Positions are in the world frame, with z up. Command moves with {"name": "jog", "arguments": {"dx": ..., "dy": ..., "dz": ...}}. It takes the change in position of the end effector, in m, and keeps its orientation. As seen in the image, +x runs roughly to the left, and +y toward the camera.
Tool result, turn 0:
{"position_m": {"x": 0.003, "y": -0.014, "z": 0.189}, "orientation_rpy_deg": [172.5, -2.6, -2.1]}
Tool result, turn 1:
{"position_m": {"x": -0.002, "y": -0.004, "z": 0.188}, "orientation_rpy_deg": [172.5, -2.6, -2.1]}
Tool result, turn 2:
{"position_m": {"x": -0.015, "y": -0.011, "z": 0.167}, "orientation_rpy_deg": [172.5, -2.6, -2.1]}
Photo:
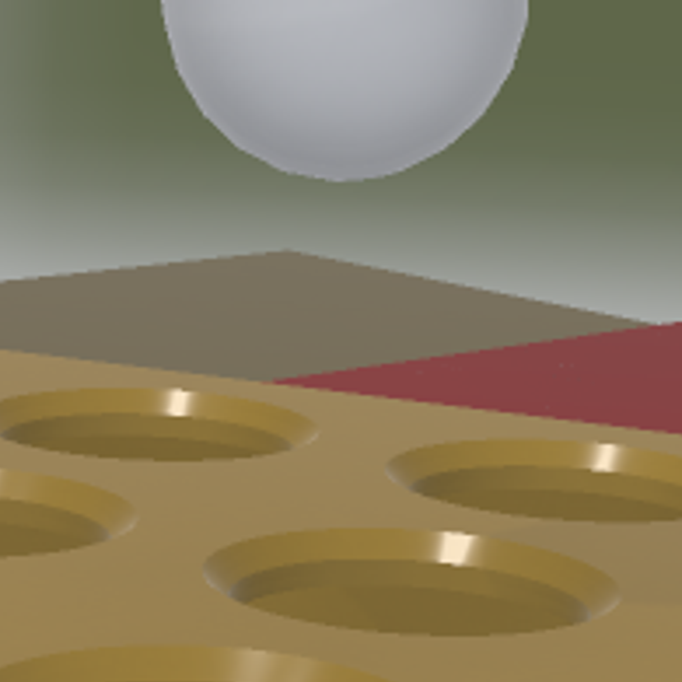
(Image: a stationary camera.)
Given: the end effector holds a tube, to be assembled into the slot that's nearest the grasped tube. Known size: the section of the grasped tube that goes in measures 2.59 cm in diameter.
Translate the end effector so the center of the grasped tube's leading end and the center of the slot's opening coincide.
{"name": "jog", "arguments": {"dx": -0.005, "dy": 0.001, "dz": -0.030}}

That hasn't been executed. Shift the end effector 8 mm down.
{"name": "jog", "arguments": {"dx": 0.000, "dy": 0.000, "dz": -0.008}}
